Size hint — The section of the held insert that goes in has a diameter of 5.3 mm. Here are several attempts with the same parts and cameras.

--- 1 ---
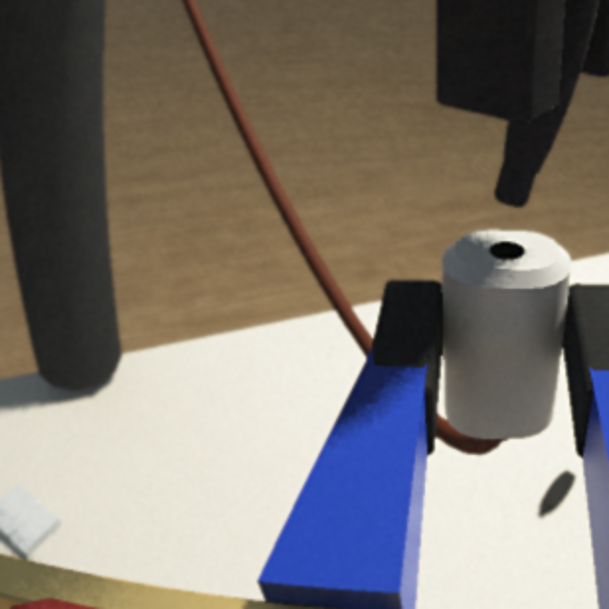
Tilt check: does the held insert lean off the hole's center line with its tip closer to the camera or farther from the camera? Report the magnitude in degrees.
Closer, 11°
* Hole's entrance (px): (507, 250)
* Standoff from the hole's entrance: 10.2 mm

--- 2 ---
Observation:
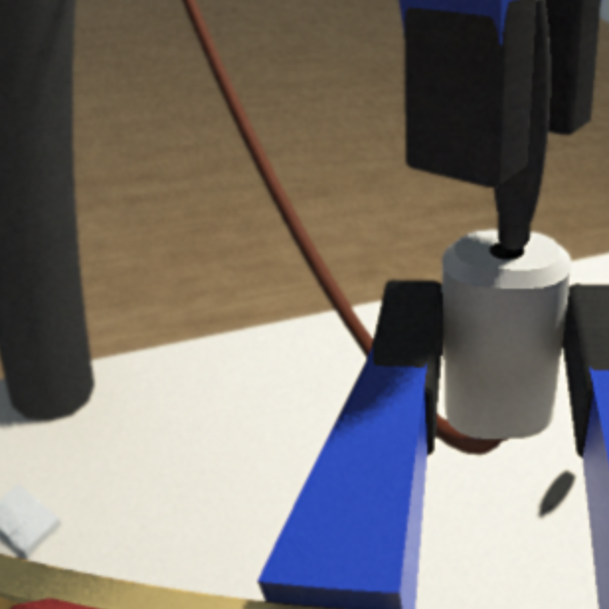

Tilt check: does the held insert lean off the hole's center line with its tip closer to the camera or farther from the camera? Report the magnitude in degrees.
Farther, 5°

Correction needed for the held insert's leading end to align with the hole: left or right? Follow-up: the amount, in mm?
Left, 1.0 mm
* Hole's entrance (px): (507, 250)
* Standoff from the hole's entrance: 1.4 mm

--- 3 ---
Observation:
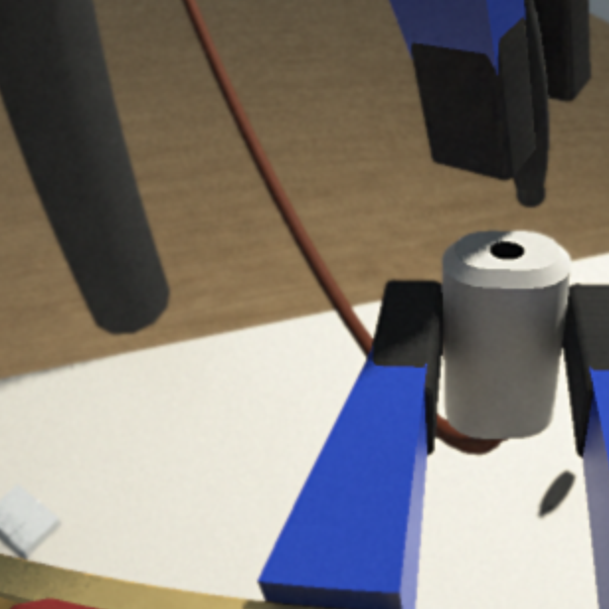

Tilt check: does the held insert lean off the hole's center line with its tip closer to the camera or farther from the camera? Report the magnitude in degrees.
Farther, 14°

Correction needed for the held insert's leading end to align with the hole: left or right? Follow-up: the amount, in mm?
Left, 3.6 mm
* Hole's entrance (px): (507, 250)
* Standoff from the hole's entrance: 0.8 mm

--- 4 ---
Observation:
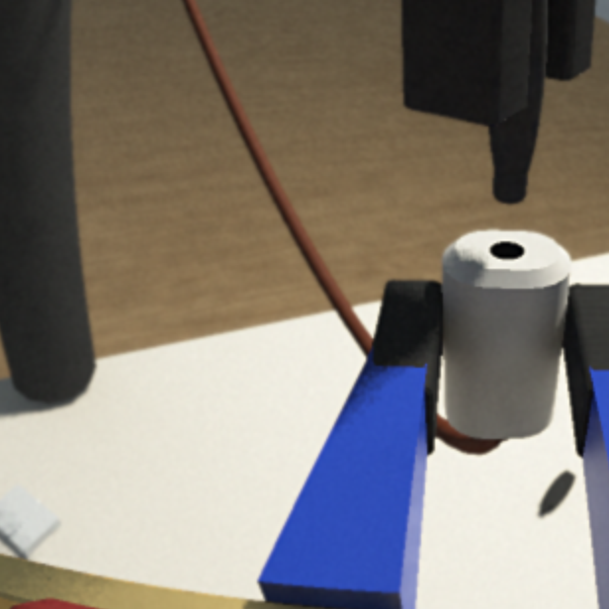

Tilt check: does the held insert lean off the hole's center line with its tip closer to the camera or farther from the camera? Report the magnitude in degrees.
0°

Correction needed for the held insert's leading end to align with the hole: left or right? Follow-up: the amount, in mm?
0.0 mm
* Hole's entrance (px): (507, 250)
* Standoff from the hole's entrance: 9.5 mm

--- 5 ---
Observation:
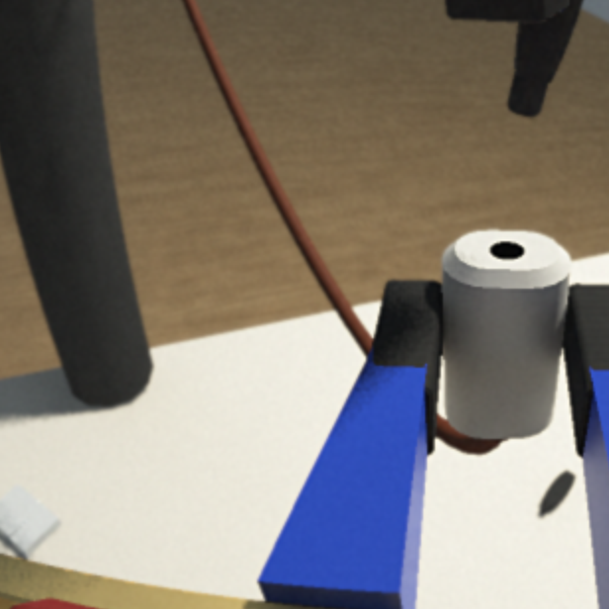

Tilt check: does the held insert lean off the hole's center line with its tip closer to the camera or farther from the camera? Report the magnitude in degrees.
Closer, 4°

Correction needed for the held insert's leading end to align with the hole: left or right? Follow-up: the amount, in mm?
Left, 1.4 mm
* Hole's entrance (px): (507, 250)
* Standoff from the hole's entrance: 22.5 mm

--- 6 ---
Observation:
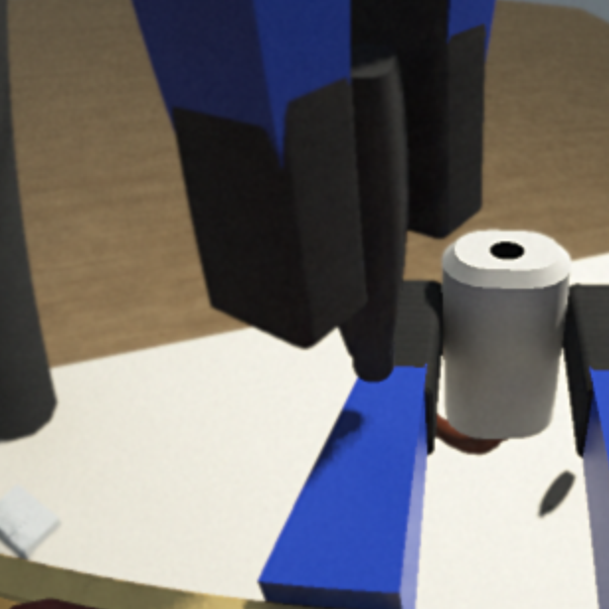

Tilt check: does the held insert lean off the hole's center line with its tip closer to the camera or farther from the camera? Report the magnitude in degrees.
Farther, 5°

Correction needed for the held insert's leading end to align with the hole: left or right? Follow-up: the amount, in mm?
Right, 19.0 mm
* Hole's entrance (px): (507, 250)
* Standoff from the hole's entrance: 0.4 mm

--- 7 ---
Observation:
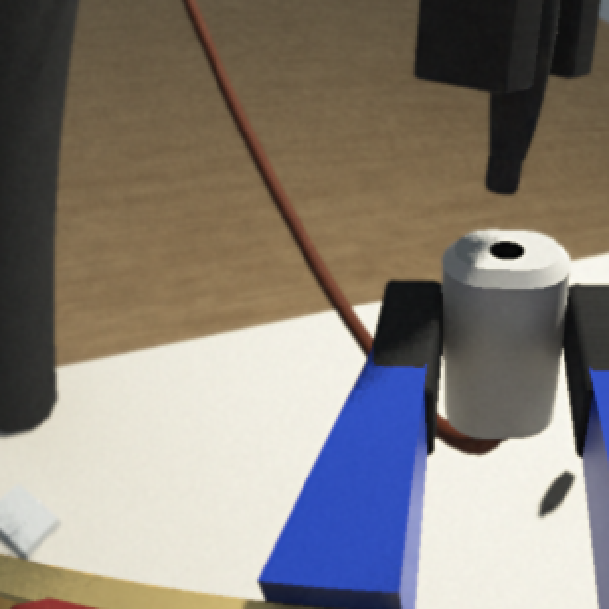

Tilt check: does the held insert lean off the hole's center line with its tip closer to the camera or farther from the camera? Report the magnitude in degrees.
Closer, 9°

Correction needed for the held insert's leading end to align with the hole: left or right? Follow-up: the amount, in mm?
Right, 1.3 mm
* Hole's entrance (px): (507, 250)
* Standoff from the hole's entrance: 10.1 mm

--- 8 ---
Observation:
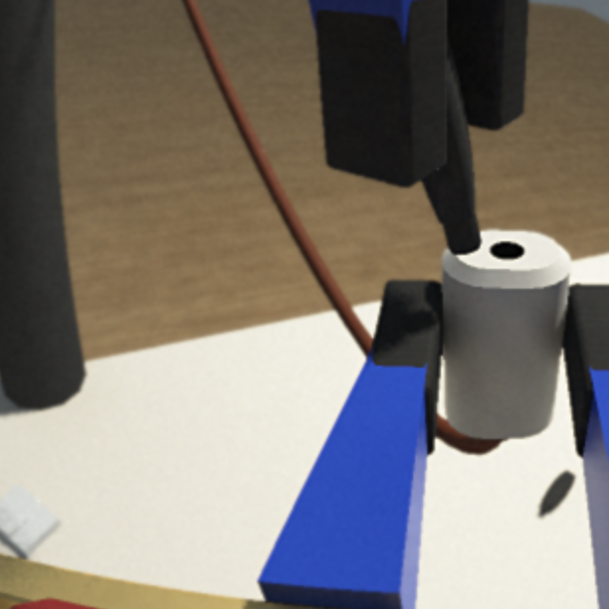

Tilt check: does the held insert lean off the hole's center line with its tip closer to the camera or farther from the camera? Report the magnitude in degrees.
Closer, 8°

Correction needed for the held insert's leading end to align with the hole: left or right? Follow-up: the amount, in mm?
Right, 6.4 mm
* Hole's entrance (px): (507, 250)
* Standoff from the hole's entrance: 3.1 mm
